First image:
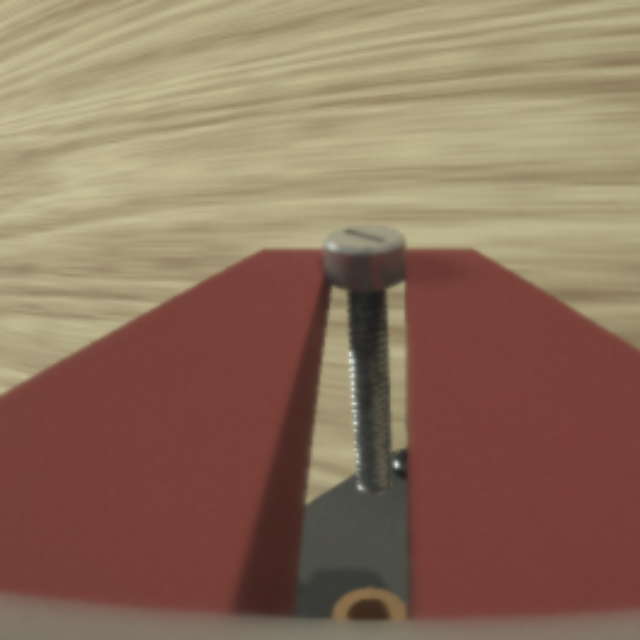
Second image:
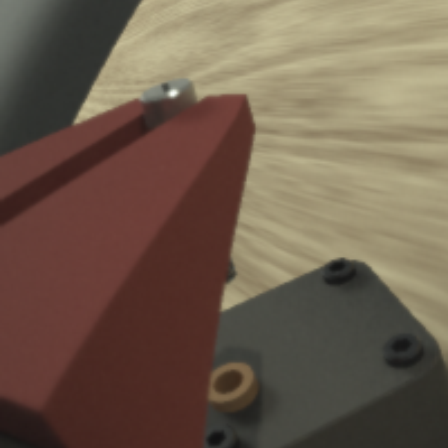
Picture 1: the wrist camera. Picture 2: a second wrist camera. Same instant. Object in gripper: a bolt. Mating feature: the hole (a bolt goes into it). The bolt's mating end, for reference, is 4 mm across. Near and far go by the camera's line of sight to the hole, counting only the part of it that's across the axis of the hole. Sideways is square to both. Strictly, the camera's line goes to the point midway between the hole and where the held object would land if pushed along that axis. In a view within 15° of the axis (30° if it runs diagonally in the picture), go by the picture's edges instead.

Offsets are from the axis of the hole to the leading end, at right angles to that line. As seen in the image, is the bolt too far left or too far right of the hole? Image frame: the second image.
Too far right
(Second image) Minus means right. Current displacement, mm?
-6 mm
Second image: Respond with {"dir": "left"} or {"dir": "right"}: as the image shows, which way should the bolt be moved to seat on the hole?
{"dir": "left"}
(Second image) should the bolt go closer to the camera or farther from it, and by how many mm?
closer to the camera, 5 mm
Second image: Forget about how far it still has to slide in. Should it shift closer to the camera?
Yes
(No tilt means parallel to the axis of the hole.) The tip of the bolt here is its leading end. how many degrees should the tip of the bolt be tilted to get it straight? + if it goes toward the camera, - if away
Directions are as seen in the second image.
-2°
